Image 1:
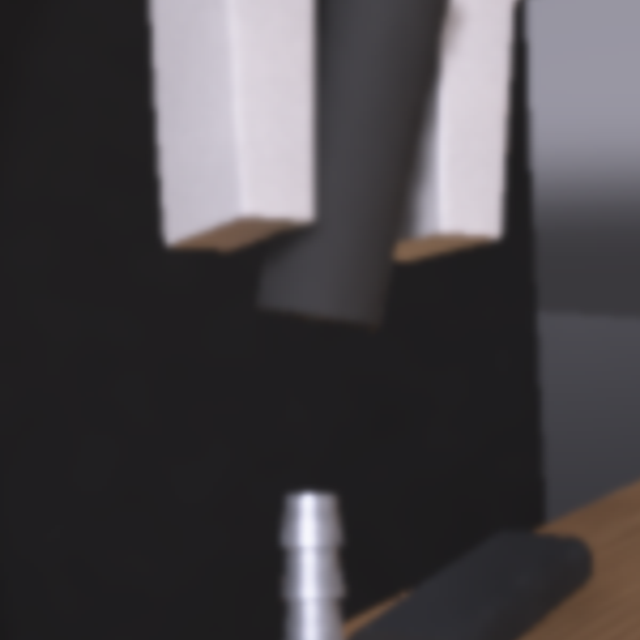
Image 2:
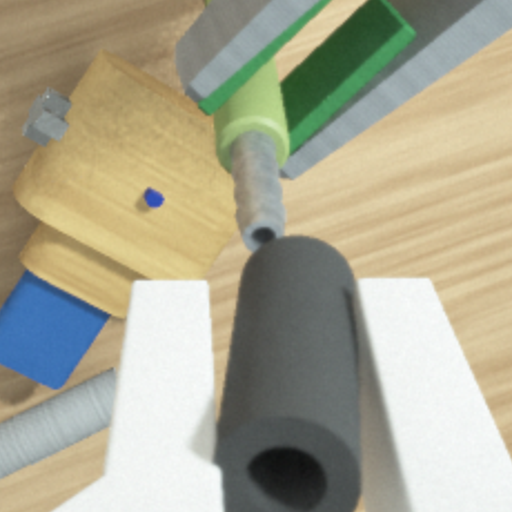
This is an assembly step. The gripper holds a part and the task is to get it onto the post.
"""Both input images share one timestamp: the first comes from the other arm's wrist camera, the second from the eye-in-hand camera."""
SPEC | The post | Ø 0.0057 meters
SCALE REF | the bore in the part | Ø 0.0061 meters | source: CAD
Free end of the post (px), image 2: (263, 237)
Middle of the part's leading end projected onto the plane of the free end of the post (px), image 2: (284, 200)
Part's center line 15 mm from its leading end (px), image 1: (351, 152)
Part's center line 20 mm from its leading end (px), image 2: (290, 397)

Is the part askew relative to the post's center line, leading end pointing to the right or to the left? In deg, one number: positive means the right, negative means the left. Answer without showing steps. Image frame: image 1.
-11
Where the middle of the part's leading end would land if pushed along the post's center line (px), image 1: (318, 496)
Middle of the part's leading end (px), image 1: (317, 319)
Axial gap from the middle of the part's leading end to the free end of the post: 15.5 mm

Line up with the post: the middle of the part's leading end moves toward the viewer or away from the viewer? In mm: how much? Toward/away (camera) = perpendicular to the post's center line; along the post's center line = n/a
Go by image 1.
5.1 mm away

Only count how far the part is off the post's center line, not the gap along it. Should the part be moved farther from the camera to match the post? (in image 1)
Yes

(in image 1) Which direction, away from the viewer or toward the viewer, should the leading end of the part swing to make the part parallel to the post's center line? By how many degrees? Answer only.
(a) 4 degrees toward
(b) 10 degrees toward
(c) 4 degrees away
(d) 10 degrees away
a
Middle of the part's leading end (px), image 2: (297, 286)
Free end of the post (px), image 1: (311, 495)

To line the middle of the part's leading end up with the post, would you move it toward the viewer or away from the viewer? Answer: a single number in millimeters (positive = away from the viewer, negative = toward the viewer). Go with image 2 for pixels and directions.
4.4
